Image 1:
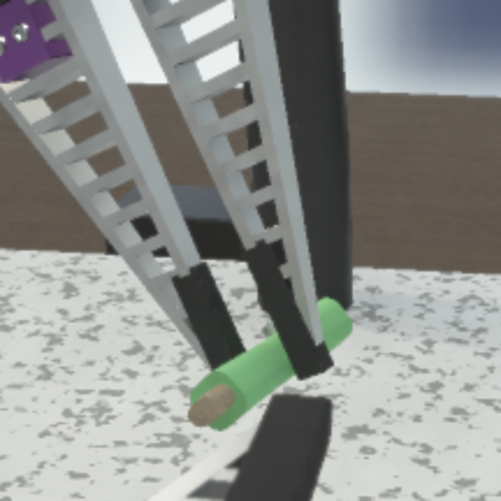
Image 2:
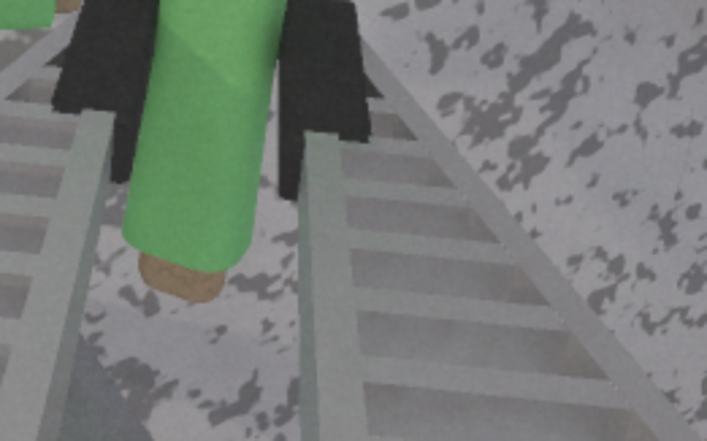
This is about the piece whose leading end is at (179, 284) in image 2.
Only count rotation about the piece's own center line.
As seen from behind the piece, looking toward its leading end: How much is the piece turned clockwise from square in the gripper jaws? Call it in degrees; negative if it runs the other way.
+18

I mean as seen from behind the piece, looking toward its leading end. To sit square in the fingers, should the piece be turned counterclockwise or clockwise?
Counterclockwise

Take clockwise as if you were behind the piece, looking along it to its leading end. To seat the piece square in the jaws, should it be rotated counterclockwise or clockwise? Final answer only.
Counterclockwise

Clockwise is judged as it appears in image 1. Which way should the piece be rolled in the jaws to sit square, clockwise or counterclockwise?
Clockwise

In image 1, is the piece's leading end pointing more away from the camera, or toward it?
Toward
